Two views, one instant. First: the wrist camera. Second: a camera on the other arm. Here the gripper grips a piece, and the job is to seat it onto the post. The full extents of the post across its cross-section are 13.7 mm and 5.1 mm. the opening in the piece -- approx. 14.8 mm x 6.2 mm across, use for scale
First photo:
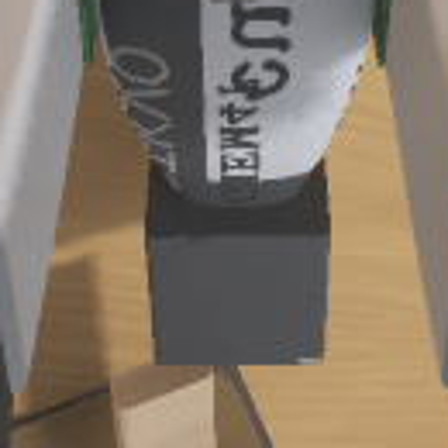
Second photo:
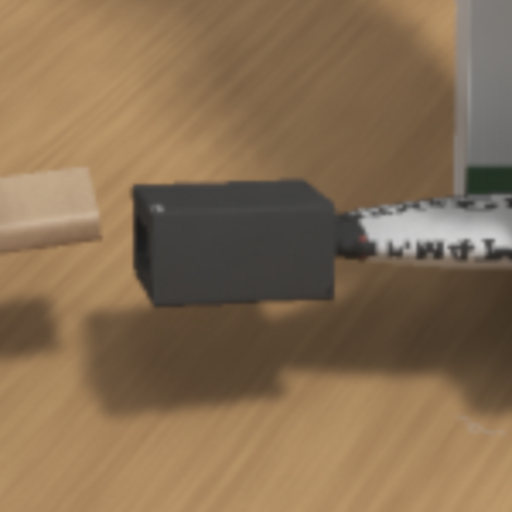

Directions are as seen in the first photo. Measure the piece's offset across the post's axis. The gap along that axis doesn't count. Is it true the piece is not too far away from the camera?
No
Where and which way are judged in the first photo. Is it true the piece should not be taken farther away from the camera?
Yes
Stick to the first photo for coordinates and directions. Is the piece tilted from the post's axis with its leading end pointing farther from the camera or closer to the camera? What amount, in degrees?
Closer, 6.2 degrees
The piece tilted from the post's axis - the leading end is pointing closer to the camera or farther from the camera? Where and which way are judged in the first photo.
Closer
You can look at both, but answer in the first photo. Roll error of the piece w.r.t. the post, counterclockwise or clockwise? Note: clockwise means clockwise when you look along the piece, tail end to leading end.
Clockwise
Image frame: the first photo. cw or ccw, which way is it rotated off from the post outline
cw
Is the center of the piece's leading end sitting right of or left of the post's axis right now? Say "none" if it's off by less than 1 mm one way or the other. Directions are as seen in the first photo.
Right
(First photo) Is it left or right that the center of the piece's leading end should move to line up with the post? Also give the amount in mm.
Left, 10.2 mm
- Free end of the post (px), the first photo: [162, 376]
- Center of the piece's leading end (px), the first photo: [239, 322]
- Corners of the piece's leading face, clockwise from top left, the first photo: [159, 282], [318, 280], [324, 365], [153, 367]
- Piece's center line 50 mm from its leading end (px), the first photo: [235, 28]
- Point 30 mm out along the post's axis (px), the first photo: [154, 242]
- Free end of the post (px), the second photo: [94, 202]
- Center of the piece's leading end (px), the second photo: [142, 244]
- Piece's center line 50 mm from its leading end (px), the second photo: [493, 230]
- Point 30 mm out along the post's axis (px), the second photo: [303, 174]
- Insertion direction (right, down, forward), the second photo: [-0.98, 0.15, -0.16]
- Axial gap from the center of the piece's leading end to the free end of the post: 5.1 mm
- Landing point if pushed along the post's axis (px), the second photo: [105, 249]
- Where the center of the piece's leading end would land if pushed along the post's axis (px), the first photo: [238, 342]
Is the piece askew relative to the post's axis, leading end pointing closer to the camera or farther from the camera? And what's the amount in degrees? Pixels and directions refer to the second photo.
Closer, 2.4 degrees
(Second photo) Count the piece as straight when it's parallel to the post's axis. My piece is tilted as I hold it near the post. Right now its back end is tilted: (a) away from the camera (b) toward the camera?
a
